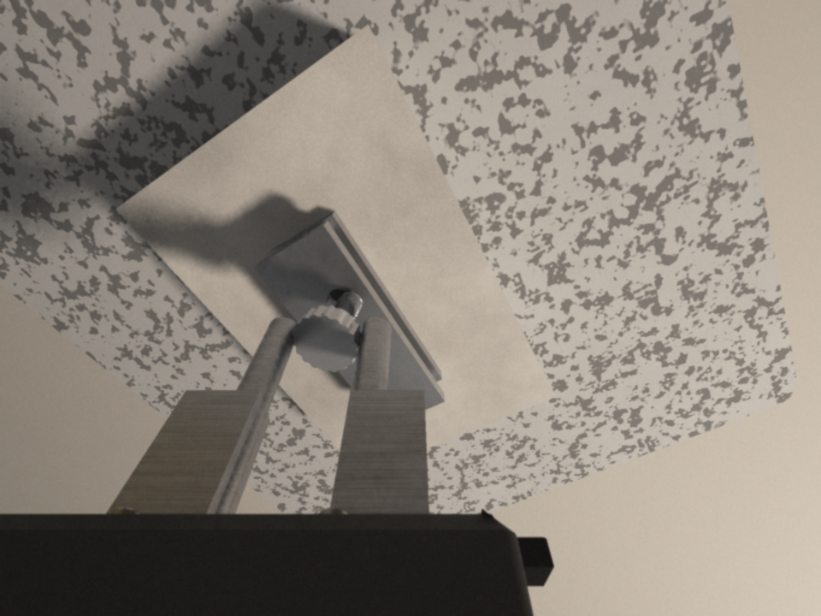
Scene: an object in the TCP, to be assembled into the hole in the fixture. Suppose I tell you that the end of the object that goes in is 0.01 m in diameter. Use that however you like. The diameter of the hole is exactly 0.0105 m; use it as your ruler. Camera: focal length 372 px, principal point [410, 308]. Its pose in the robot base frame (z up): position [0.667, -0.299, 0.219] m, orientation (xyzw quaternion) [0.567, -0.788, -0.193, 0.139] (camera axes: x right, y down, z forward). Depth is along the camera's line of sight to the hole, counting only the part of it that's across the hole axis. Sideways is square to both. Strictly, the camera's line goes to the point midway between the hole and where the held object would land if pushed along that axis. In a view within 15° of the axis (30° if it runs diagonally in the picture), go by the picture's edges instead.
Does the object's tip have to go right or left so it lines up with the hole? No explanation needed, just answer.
Left

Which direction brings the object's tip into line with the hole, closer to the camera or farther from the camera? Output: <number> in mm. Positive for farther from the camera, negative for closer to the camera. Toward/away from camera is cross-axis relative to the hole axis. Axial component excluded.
+3

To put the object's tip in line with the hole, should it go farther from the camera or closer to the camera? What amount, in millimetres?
3 mm farther

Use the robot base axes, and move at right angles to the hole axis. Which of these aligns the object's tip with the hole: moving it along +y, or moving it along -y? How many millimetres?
6 mm +y

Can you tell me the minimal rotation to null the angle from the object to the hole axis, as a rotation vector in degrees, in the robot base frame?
[9, -2, 0]

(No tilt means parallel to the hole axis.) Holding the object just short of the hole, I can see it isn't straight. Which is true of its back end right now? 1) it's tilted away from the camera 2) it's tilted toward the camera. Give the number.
1

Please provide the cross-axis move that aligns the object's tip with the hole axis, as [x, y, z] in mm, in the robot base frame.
[1.4, 5.7, 0.0]

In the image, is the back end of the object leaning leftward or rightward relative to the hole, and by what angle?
Leftward, 8°

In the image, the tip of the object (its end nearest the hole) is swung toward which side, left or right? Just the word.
right

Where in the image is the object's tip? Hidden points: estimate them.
[351, 301]

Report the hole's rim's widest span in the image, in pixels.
25

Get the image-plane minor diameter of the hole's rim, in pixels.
21

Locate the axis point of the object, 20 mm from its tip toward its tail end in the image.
[336, 326]

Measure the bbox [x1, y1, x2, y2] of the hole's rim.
[326, 289, 351, 310]

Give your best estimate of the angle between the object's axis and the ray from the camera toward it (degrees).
33

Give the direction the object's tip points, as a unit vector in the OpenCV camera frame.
[0.16, -0.47, 0.87]

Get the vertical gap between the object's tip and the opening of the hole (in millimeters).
3

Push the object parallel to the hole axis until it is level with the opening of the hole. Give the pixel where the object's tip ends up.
[352, 298]

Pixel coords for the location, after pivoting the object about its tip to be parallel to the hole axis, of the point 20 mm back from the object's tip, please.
[344, 325]

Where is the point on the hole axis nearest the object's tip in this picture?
[338, 302]
